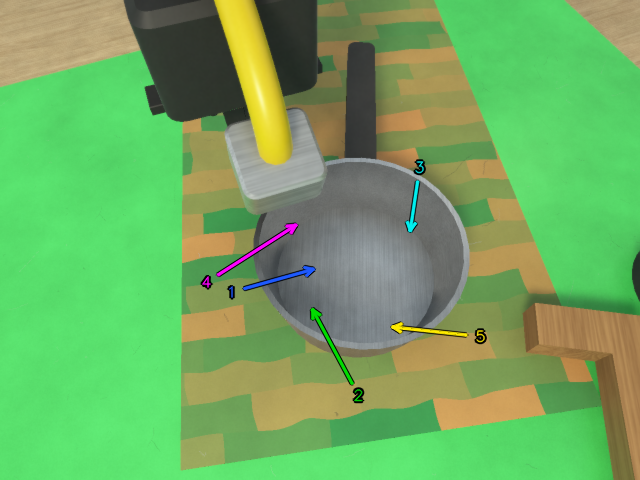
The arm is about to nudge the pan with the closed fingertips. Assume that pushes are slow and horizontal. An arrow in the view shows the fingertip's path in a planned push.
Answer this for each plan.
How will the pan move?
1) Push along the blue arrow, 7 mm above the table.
It slides along with almost no turn.
